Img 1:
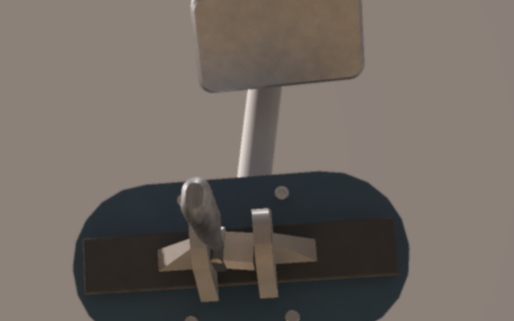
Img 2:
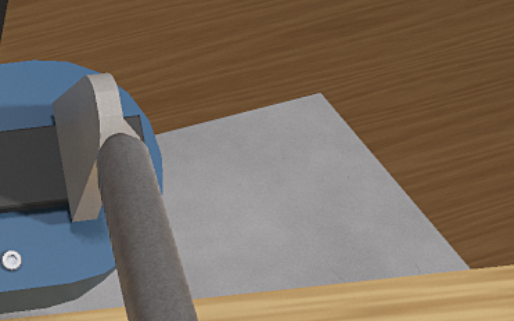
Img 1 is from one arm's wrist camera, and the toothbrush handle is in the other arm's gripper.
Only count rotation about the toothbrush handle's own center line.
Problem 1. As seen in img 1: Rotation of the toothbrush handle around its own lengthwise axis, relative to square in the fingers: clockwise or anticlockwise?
clockwise
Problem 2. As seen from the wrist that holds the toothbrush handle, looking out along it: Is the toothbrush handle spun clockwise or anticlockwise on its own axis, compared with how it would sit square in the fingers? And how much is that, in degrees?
anticlockwise, 7.4°
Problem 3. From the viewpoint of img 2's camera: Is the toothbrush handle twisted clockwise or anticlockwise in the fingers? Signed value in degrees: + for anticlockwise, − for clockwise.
7.4
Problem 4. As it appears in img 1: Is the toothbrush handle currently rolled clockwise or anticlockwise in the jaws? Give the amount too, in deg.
clockwise, 7.4°
